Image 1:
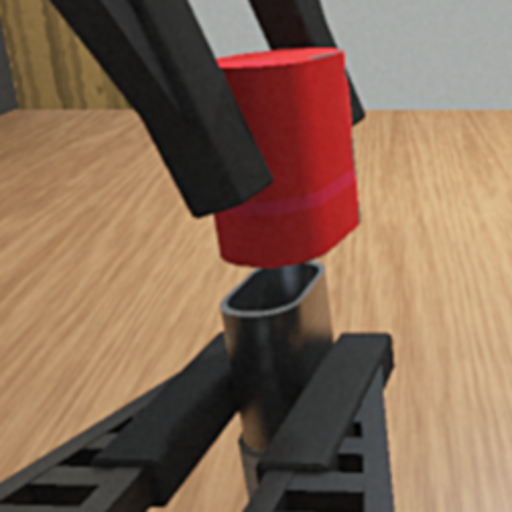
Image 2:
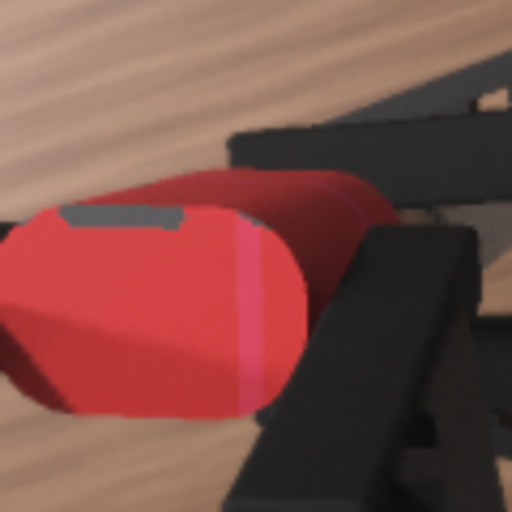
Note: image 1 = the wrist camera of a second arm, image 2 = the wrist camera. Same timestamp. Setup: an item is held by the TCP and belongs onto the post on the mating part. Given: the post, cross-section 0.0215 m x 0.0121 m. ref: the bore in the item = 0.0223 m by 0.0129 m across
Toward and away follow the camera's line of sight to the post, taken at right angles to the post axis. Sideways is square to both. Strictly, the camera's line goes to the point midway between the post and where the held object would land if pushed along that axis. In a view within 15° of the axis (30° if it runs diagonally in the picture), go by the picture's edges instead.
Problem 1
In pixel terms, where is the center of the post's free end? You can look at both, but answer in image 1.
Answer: (275, 285)
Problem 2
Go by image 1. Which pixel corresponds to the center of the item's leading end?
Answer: (294, 238)
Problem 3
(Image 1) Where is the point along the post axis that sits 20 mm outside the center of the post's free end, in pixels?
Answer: (255, 157)
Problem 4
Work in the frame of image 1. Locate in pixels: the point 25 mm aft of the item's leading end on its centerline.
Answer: (272, 61)
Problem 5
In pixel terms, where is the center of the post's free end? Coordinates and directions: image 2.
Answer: (281, 298)
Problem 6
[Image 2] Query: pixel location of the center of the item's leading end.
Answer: (272, 256)
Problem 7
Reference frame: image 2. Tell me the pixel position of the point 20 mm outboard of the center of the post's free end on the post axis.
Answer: (199, 342)
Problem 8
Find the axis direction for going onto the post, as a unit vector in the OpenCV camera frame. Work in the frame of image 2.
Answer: [0.12, -0.03, 0.99]
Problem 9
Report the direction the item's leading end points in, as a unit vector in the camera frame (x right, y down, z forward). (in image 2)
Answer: [0.14, -0.04, 0.99]
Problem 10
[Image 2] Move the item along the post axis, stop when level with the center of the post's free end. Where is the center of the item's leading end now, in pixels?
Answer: (303, 242)
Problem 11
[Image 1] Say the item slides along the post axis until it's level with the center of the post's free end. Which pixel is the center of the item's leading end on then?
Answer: (302, 292)
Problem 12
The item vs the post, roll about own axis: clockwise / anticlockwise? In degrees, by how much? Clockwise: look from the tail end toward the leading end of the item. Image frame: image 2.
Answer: clockwise, 5°
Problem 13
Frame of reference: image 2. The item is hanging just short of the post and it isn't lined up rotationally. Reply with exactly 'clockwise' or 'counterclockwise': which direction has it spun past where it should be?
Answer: clockwise
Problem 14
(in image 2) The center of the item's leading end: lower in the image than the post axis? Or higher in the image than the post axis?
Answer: higher
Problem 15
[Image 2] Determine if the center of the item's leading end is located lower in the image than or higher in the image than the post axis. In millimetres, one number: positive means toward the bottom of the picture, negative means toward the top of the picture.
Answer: -3.8
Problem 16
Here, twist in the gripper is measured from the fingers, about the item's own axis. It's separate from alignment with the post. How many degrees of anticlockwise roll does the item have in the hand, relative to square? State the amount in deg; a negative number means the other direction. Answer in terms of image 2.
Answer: 0
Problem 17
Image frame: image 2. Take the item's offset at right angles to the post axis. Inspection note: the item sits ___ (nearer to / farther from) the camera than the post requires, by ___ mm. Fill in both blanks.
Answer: Nearer to, 4.3 mm
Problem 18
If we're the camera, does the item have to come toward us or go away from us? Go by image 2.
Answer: away from us
